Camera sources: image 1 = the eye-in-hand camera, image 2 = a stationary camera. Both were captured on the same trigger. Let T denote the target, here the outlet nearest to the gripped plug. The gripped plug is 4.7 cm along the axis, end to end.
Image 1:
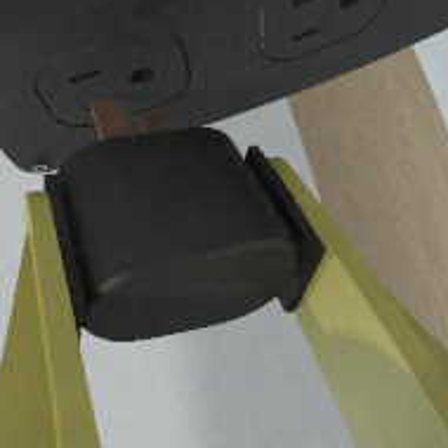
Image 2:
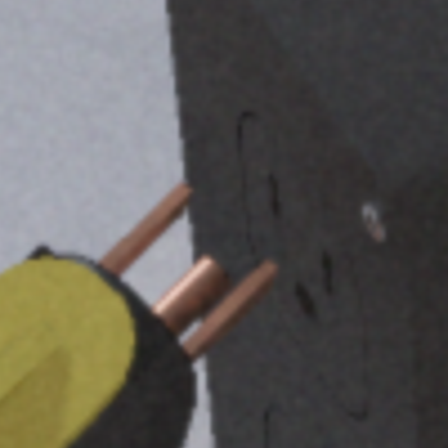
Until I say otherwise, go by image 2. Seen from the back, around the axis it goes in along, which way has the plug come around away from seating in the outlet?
Clockwise
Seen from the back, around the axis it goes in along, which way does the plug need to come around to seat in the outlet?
Counterclockwise
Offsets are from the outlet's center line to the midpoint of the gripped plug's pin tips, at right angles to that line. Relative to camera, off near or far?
Far
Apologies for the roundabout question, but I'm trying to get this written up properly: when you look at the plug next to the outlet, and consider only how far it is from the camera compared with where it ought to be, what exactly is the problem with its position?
It's too far from the camera
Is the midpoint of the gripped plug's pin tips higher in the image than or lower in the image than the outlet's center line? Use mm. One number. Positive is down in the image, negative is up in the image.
-5
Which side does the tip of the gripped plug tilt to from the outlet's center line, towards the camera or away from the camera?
away
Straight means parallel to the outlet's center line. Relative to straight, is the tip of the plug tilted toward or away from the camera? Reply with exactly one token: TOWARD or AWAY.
AWAY
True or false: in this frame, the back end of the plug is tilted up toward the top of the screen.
False
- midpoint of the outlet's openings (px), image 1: x=115, y=84
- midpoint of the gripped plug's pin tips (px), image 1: x=125, y=123
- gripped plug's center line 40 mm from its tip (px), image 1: x=184, y=265
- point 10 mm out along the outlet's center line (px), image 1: x=125, y=123
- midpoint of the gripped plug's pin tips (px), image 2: x=223, y=251
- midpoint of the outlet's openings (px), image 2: x=303, y=267
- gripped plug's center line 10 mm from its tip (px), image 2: x=162, y=311
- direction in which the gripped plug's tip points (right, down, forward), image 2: [0.66, -0.69, 0.30]
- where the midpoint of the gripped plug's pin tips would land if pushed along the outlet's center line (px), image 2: x=279, y=228
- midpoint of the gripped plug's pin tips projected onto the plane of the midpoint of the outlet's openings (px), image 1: x=119, y=98
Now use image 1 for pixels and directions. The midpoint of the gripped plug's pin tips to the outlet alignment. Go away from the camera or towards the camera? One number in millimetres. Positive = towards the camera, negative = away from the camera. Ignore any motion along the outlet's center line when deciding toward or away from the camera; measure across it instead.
+6
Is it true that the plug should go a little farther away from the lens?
No
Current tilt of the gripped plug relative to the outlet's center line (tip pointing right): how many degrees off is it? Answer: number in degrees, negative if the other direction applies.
-6
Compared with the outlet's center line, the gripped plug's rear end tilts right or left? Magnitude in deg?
right, 6°
